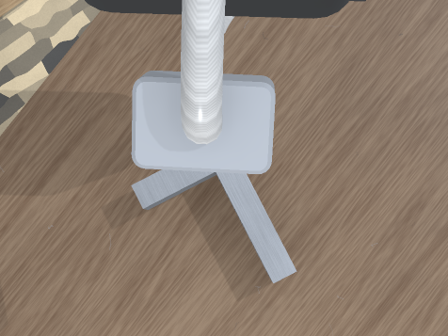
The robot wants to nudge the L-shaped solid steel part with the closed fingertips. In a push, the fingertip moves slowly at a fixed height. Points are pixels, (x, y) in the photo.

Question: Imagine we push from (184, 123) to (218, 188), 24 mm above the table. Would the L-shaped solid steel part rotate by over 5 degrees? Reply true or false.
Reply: false
